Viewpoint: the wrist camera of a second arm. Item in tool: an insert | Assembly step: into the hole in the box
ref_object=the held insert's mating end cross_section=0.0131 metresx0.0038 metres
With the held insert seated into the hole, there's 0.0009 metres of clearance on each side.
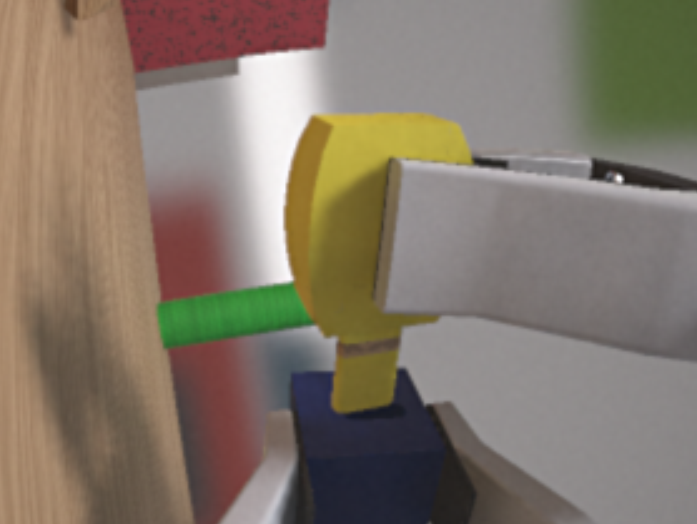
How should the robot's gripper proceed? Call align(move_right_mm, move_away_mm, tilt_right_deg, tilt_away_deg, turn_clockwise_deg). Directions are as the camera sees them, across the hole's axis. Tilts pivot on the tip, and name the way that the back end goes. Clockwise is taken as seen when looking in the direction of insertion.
align(3.1, 11.9, -1, 3, 11)
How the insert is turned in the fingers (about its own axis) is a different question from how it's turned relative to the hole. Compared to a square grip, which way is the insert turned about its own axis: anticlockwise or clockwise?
anticlockwise
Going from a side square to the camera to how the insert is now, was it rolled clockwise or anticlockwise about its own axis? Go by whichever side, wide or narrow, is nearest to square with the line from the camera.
anticlockwise
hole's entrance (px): (375, 411)
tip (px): (362, 403)
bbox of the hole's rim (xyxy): [343, 404, 406, 420]
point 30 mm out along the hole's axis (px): (388, 292)
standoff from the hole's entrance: 9.9 mm
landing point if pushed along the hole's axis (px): (358, 441)
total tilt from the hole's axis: 3°
